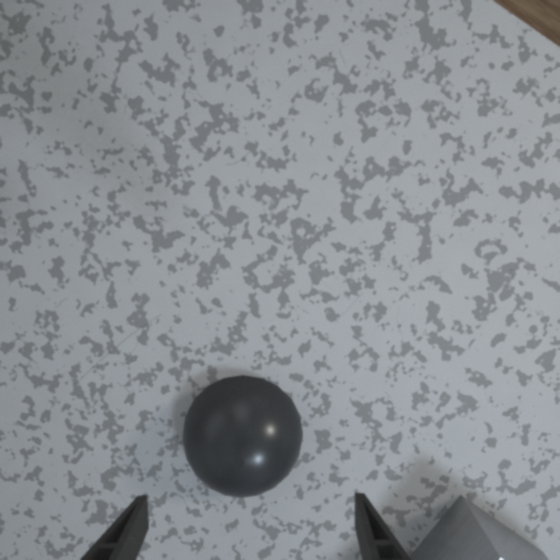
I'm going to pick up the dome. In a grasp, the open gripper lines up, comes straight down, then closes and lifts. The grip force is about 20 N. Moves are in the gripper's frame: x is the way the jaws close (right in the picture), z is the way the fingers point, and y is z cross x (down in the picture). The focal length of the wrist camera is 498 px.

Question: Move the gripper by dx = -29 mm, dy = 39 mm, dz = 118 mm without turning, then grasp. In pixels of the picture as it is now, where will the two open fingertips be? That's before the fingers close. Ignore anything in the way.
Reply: (155, 449) and (269, 448)

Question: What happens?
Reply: A finger hits the dome on the way in.
